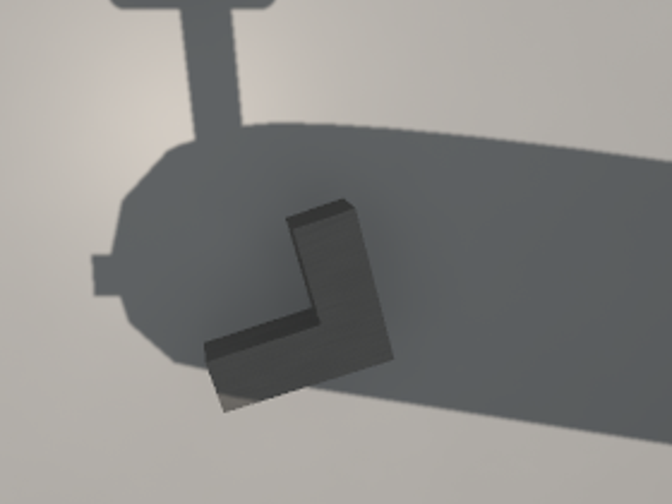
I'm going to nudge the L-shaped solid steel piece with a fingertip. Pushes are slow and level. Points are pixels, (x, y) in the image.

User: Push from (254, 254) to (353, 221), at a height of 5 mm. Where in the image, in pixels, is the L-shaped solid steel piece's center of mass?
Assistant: (308, 319)

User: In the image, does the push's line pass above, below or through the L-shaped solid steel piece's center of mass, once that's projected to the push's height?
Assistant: Above it

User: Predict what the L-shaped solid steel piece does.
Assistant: It slides, and turns clockwise by about 35° (seen from above).
